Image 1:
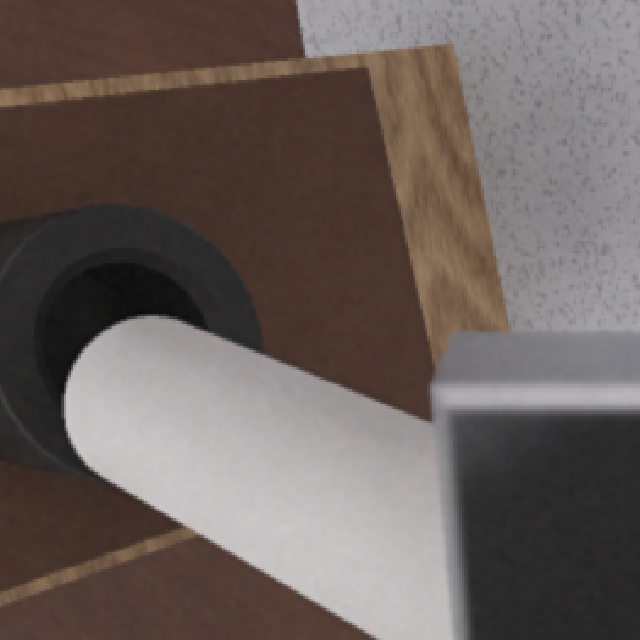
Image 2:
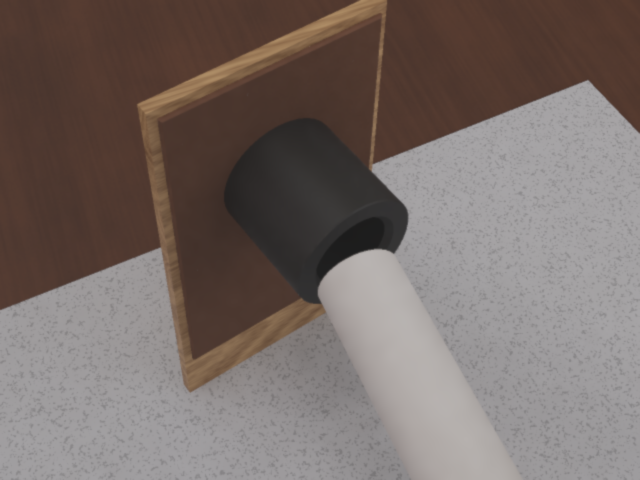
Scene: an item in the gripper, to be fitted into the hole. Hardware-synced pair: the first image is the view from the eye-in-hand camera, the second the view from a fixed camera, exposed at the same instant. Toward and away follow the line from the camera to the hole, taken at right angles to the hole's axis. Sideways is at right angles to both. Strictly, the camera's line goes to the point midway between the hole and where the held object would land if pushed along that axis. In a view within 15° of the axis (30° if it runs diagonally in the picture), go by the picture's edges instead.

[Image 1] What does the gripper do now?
Tilt the item's rear end 12 degrees toward the top of the picture and 5 degrees toward the viewer, pivoting on its tip. Move the item 7.2 mm toward the top of the picture and 2.1 mm away from the viewer. Then slide it straight in.
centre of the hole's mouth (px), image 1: (137,349)
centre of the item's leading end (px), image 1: (151,403)
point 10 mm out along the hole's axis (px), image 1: (168,350)
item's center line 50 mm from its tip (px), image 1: (380,516)
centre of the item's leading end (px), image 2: (357,278)
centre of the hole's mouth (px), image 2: (354,253)
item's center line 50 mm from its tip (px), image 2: (442,435)
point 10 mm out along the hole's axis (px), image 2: (376,278)
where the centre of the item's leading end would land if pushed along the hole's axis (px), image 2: (337,255)
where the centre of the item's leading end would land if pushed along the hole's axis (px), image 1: (123,401)
